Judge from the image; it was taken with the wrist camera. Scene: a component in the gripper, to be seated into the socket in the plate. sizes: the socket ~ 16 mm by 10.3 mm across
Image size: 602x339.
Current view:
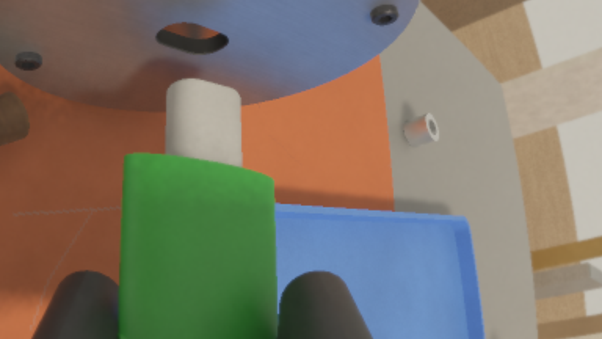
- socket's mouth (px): (192, 39)
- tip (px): (203, 92)
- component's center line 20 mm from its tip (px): (203, 186)
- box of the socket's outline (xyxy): [156, 23, 227, 54]
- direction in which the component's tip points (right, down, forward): [0.00, -0.95, 0.32]
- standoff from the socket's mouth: 12 mm
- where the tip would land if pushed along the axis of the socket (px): (199, 41)
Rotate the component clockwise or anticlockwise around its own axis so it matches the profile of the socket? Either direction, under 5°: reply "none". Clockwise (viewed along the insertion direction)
clockwise
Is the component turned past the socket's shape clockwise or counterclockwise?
counterclockwise
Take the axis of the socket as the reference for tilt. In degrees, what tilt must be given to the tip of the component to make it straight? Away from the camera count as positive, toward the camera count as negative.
-3°
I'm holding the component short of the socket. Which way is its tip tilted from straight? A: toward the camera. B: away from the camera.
B
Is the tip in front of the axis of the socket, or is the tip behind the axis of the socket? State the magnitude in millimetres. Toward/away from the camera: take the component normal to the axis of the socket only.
1 mm behind
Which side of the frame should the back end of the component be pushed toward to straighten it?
Right
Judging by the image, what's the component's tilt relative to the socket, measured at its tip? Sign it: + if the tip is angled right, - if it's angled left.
5°
